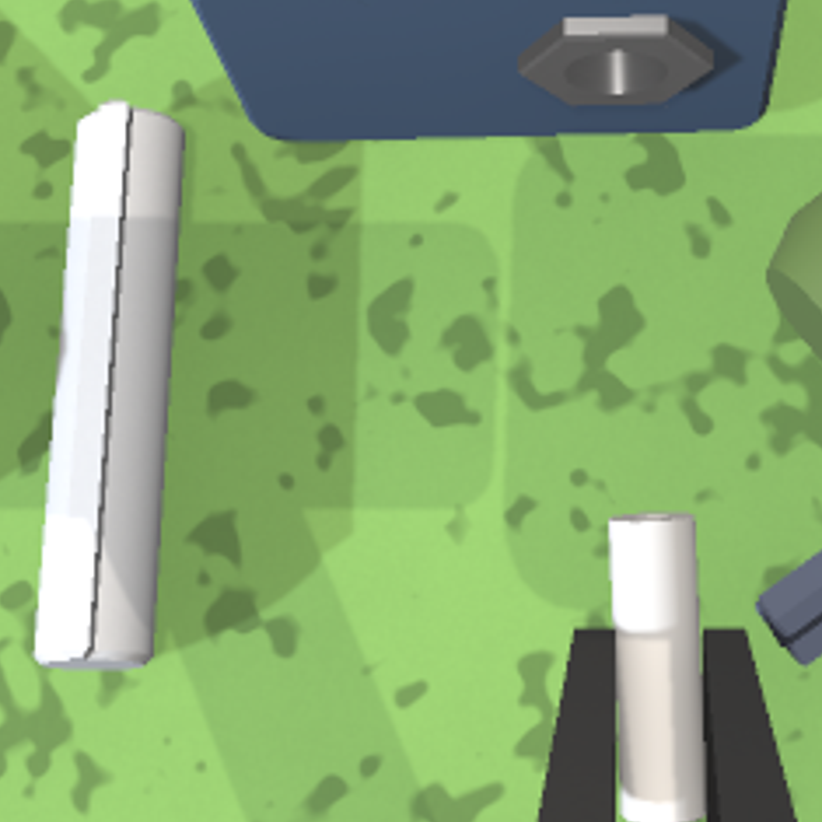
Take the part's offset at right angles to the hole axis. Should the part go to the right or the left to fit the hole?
It should go to the left.
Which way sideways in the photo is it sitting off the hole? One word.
right
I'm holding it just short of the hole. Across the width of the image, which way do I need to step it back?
To the left.
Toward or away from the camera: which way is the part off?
Away from the camera
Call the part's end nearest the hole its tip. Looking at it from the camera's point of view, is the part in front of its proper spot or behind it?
behind
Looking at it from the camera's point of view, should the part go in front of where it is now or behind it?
front
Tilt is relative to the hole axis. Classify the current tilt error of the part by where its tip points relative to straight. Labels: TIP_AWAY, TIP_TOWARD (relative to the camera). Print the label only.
TIP_TOWARD
